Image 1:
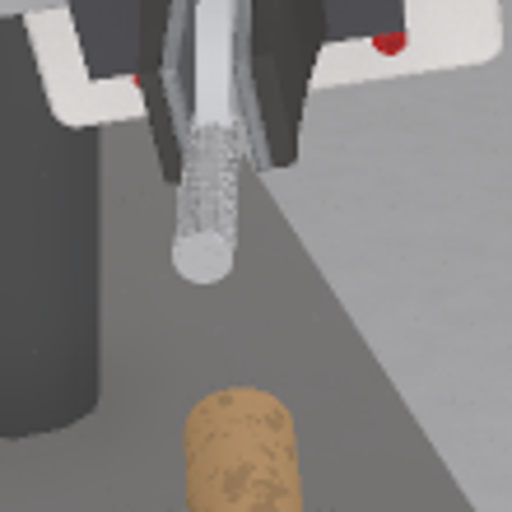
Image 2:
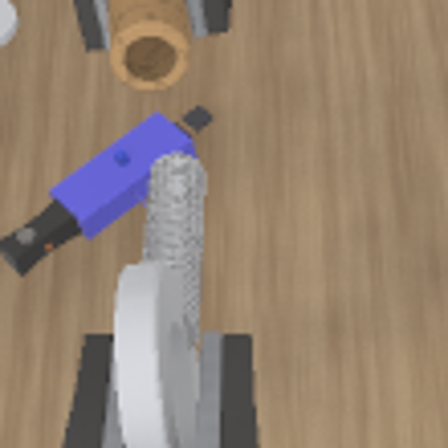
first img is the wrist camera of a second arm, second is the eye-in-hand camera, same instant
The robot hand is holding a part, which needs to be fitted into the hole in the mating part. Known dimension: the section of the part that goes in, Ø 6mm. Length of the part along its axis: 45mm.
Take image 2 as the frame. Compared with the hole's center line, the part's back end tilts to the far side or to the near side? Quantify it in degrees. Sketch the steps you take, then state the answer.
If it were straight, the part would be seen about 35° from end-on
It's seen about 37° from end-on
Its back end leans 37 - 35 = 2° to the far side, so its tip points to the near side
Answer: Far side, 2°
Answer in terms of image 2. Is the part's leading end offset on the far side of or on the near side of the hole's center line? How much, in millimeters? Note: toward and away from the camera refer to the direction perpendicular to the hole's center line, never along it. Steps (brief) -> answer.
Image 2: tip at [177, 174], hole at [150, 58]
Image 1: tip at [202, 260], hole at [238, 428]
Let g be the gap along the axis, d the offset away from image 2's camera, and s the offset to the right in image 2
s ≈ 2.2 mm
In image 2 it looks 12.2 mm out along the axis: 0.52 g + 0.86 d - 0.01 s = 12.2
In image 1 it looks 16.5 mm out along the axis: 0.64 g - 0.76 d - 0.09 s = 16.5
Solving: g = 25.0 mm, d = -0.9 mm
Answer: Near side, 0.9 mm
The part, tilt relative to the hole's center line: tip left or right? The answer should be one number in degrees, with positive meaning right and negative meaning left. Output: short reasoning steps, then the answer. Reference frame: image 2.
Tip at [177, 174]
30 mm back along its center line: [165, 371]
If it were straight, that would be at [192, 363]
The difference has a component of 28.2 px left
At about 11.0 px/mm, that's 28.2 / 11.0 = 2.6 mm
Its back end leans asin(2.6 / 30) = 5° that way, so its tip points right
Answer: 5
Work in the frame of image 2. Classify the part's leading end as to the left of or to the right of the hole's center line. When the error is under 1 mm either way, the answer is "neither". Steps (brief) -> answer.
Tip at [177, 174], hole at [150, 58]
Gap along the axis ≈ 25.1 mm
Pushed straight in, it lands at [168, 51]
Its miss has a component of 18.4 px right
Scale that way ≈ 8.53 px/mm
Offset = 18.4 / 8.53 = 2.2 mm
Answer: Right
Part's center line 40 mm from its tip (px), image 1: [221, 63]
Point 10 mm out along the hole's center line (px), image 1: [233, 358]
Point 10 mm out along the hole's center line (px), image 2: [153, 104]
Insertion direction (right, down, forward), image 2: [-0.08, -0.58, 0.81]
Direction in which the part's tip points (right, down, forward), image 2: [0.01, -0.61, 0.79]
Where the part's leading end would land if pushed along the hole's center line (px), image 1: [212, 425]
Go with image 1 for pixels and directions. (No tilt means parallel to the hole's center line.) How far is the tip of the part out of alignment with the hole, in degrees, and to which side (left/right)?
5 degrees, left
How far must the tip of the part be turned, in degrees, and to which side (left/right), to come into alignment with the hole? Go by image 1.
5 degrees, right
